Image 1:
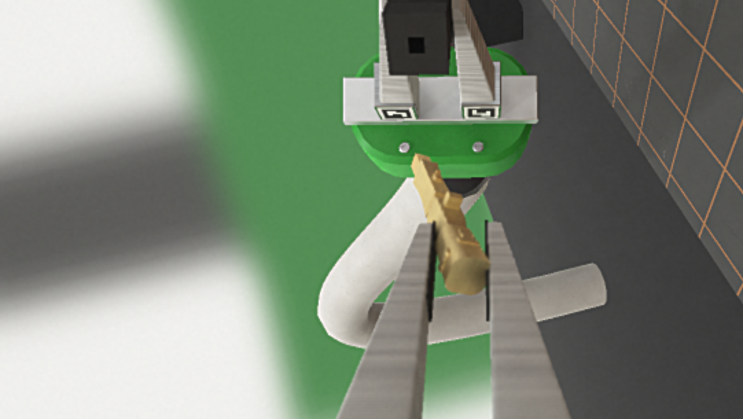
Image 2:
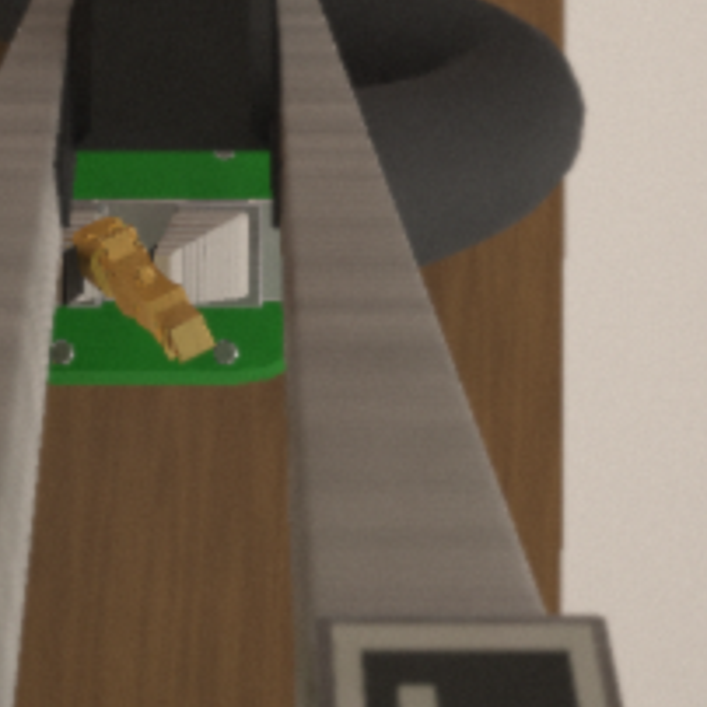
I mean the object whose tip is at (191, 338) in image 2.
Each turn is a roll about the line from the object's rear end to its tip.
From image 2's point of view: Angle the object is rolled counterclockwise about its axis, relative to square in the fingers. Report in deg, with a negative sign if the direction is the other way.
23

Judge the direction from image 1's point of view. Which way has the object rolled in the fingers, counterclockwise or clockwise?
Clockwise

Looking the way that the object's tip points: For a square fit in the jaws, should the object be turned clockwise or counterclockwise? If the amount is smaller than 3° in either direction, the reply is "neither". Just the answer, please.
Counterclockwise

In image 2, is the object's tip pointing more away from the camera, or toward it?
Toward
